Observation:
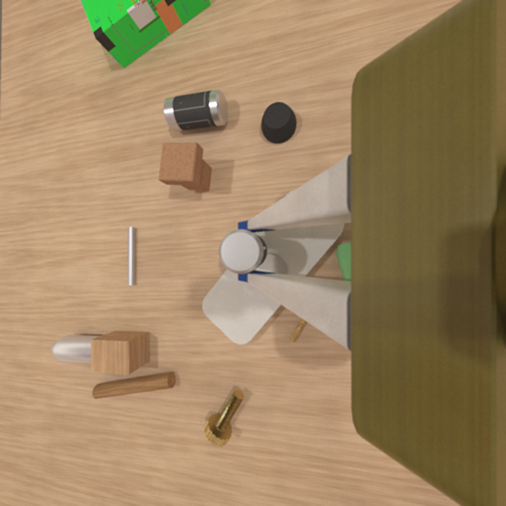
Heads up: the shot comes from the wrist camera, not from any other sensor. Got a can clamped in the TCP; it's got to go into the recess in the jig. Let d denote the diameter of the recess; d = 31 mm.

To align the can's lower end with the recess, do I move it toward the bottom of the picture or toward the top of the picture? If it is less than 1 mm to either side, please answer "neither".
down
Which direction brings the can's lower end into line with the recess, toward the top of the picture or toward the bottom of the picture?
down
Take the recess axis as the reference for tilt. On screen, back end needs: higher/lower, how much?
Higher, 3°
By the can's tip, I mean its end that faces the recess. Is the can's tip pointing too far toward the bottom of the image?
No
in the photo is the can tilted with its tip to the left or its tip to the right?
left
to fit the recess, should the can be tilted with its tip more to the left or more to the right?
right
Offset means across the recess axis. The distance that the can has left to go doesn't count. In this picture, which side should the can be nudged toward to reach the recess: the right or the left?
It should be nudged toward the right.
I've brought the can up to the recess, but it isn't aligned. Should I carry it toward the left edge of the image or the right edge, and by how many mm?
The right edge, 14.7 mm
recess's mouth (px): [268, 270]
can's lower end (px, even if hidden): [251, 251]
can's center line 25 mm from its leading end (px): [246, 251]
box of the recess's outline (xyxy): [251, 252, 287, 289]
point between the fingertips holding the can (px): [244, 251]
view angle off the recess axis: 9°
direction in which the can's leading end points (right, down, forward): [0.14, 0.00, 0.99]
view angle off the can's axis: 8°
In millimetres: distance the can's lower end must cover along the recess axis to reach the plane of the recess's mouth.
Unclear when looking along the axis: about 0 to 18 mm. A look from the side would settle it.
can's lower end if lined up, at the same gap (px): [268, 271]
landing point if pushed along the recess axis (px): [251, 251]
